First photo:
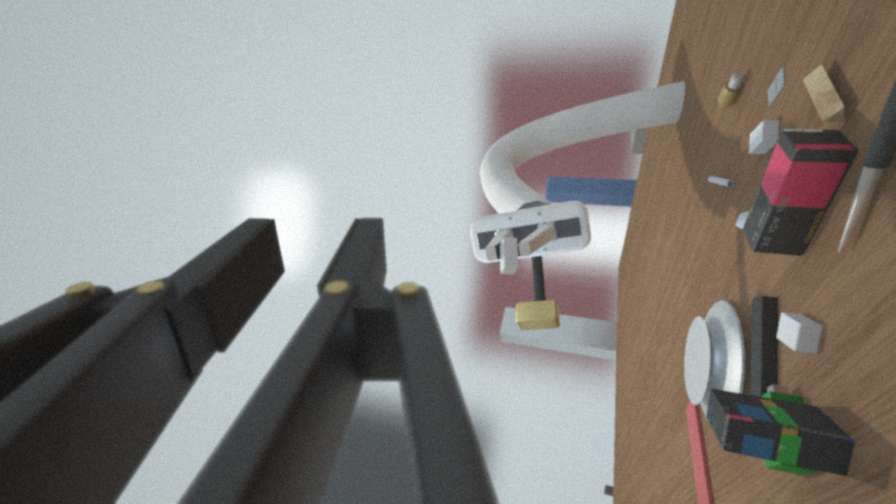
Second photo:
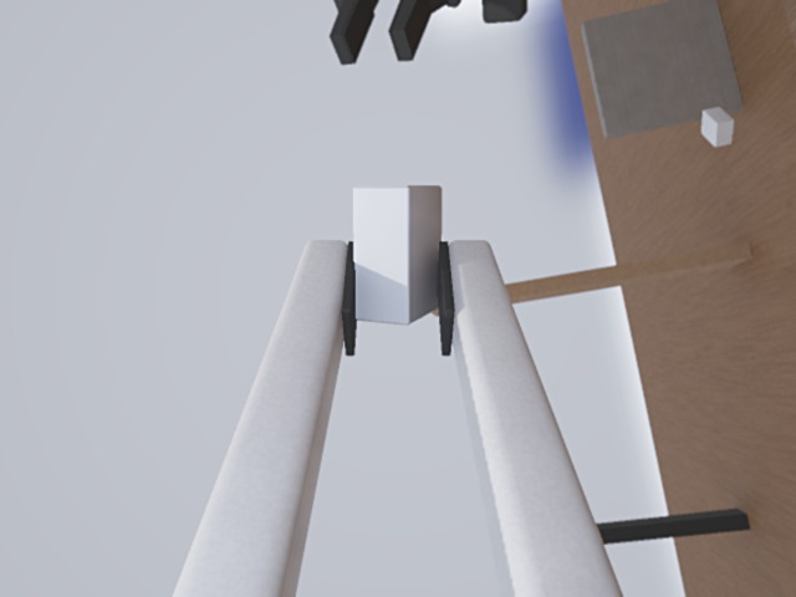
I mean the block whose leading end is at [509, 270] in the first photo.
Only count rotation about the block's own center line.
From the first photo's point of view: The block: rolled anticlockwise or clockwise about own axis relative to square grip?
clockwise

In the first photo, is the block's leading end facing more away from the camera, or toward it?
toward

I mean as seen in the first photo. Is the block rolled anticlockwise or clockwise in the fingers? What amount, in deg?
clockwise, 24°

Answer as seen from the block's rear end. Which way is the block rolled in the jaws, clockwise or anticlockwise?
anticlockwise
